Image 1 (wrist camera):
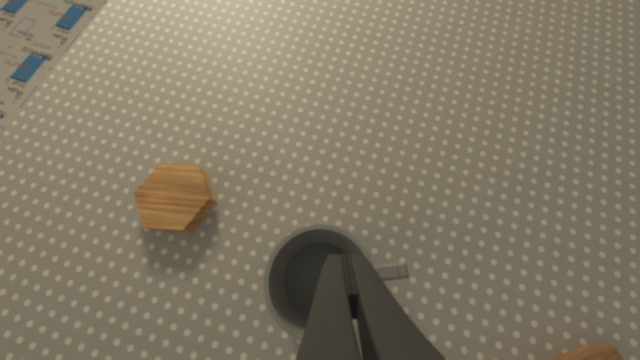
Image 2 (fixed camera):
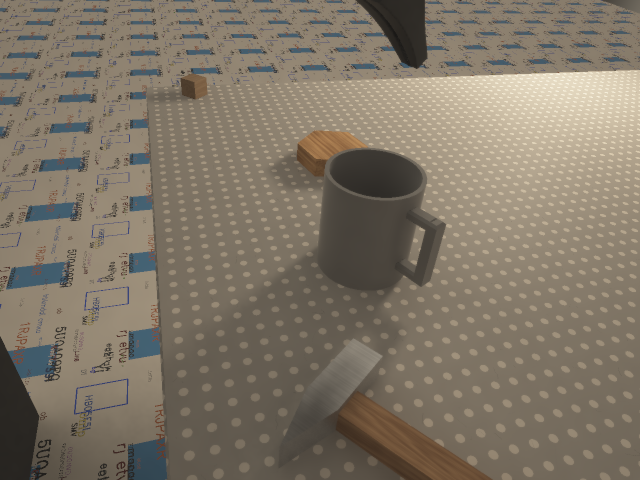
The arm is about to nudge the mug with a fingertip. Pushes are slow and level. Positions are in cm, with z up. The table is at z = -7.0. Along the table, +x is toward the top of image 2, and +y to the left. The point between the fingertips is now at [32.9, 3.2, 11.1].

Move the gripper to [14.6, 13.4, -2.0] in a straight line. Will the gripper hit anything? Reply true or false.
false
